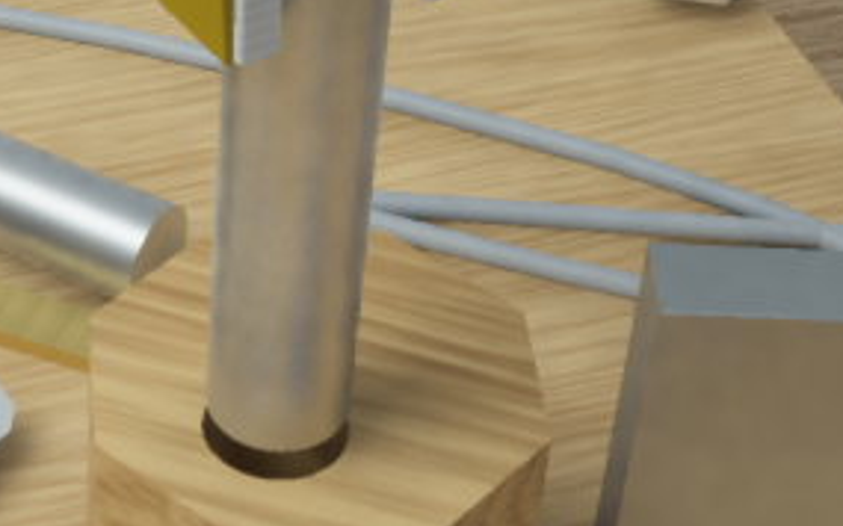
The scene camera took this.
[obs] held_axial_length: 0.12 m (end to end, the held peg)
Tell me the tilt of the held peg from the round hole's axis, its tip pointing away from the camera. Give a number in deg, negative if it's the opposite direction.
3
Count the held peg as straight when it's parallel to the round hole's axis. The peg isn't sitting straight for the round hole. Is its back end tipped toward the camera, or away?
Toward
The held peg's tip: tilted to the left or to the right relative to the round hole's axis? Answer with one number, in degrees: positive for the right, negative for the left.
0
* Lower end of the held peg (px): [277, 396]
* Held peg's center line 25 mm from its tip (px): [285, 297]
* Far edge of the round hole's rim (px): [279, 376]
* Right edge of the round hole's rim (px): [349, 433]
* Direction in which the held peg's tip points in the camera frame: [0.01, 0.72, 0.70]
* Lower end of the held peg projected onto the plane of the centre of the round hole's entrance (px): [275, 427]
